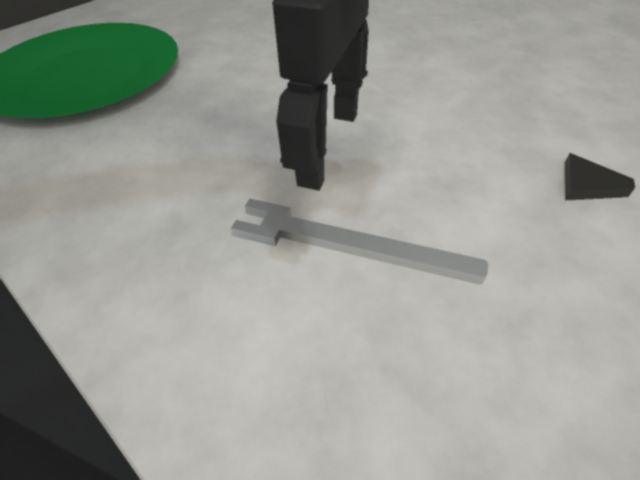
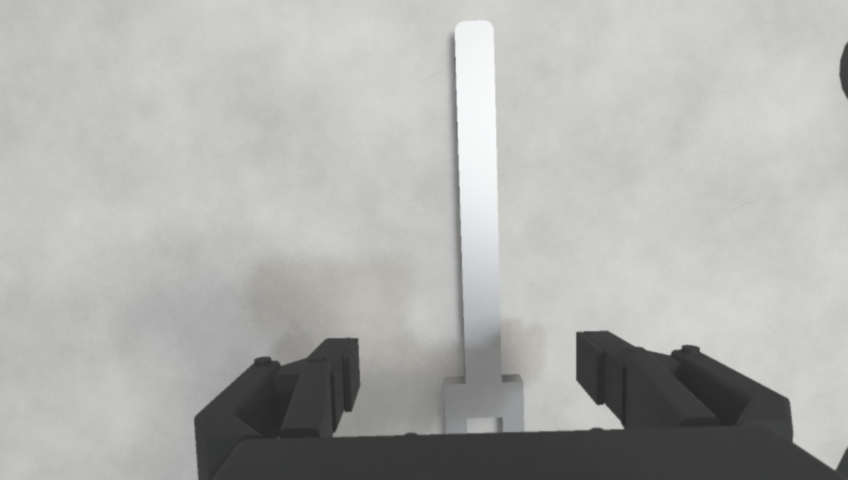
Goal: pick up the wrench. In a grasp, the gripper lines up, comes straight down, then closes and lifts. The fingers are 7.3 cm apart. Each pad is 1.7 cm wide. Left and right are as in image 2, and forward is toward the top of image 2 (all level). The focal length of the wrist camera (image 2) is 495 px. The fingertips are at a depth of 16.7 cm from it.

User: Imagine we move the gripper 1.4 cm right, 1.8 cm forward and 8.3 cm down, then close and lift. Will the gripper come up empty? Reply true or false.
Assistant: false
